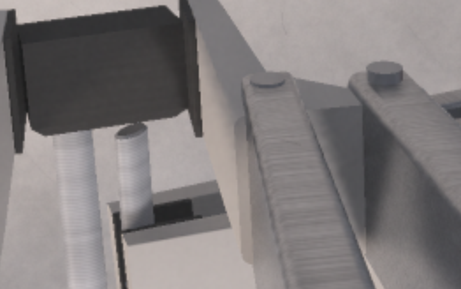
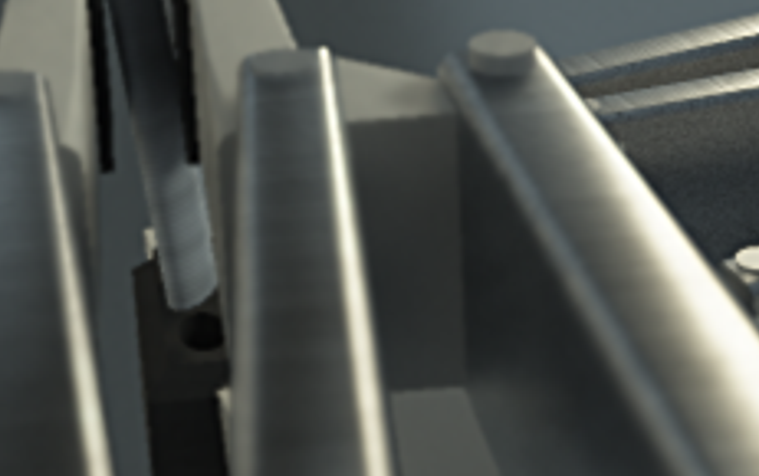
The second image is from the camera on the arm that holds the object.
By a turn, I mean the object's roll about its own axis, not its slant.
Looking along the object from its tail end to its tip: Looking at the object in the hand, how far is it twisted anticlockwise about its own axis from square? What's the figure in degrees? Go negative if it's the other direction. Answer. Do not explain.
-30
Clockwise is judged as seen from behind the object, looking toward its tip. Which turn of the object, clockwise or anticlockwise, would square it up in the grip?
anticlockwise
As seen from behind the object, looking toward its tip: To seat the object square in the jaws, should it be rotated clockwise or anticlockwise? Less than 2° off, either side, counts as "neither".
anticlockwise
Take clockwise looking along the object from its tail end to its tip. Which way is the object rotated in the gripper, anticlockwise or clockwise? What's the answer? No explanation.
clockwise
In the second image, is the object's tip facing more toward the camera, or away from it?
away
